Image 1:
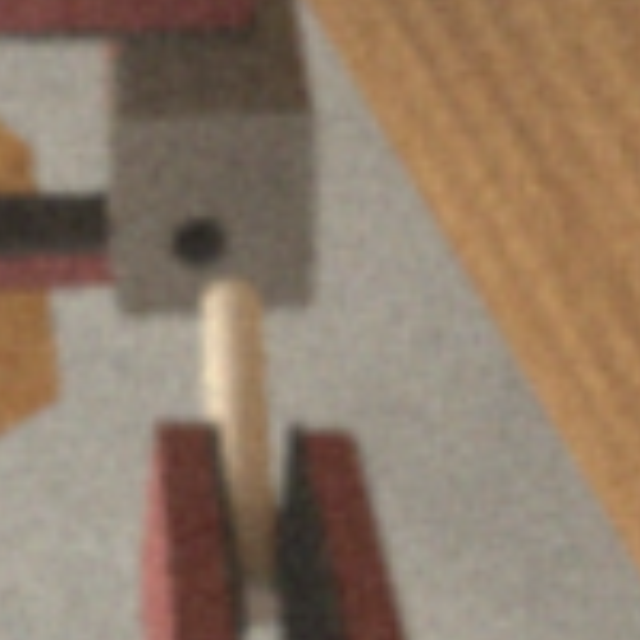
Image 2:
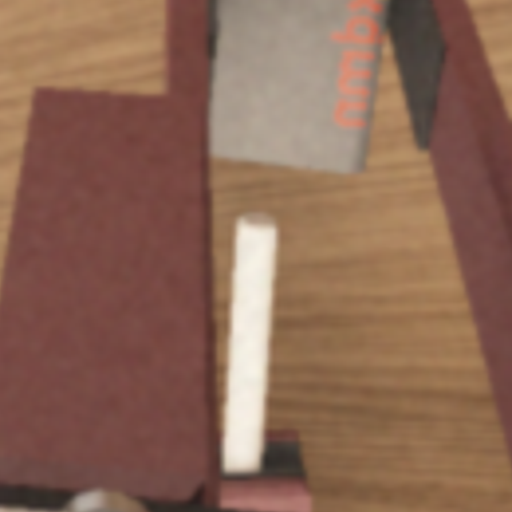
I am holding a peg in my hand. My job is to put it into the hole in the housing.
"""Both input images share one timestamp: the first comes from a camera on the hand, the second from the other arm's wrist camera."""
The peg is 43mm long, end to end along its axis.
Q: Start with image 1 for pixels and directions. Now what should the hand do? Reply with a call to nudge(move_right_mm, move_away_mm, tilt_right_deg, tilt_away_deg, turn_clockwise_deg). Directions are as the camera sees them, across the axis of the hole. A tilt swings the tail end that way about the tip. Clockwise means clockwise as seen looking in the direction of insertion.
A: nudge(-2.2, 0.6, 1, 3, 0)
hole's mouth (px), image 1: [199, 241]
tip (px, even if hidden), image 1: [232, 303]
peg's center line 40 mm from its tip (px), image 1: [246, 583]
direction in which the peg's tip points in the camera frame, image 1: [0.13, -0.55, 0.83]
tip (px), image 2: [257, 219]
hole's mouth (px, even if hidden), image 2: [261, 134]
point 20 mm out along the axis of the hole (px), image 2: [243, 291]
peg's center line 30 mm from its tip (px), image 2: [243, 442]
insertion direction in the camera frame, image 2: [0.04, -0.93, -0.36]
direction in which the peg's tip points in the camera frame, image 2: [0.00, -0.94, -0.33]
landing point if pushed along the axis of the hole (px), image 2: [268, 127]
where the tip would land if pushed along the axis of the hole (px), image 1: [226, 233]
